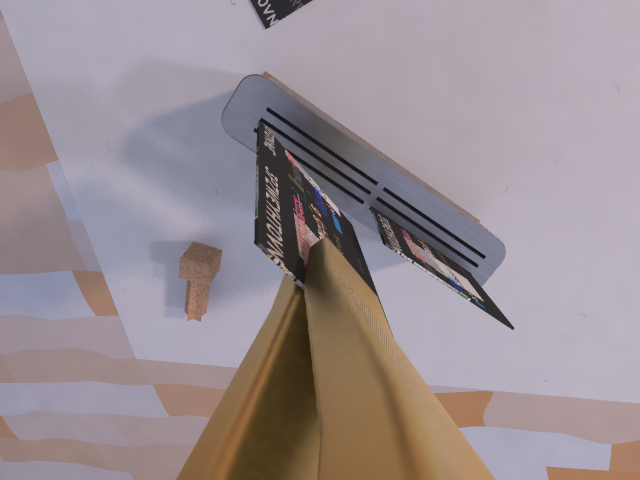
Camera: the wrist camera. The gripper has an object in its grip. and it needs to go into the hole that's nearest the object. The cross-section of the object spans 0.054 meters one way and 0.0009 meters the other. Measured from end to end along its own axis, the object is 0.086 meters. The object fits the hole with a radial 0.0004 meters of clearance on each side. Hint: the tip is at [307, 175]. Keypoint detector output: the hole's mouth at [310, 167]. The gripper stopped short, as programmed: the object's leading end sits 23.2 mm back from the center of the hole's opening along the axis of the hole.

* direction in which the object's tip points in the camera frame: [-0.11, -0.48, 0.87]
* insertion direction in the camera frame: [0.02, -0.29, 0.96]
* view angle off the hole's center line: 8 degrees
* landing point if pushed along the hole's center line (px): [310, 167]
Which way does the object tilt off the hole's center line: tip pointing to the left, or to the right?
left
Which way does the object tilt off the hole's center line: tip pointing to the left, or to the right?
left
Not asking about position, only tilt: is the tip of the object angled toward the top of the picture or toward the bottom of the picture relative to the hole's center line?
up
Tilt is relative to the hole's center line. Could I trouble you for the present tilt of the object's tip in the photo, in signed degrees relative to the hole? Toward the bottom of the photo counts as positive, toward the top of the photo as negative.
-12°
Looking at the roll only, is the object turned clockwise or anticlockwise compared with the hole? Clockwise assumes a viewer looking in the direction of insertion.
clockwise
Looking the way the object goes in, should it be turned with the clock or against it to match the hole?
Against it
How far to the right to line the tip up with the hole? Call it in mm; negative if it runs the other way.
0
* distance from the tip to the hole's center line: 0 mm
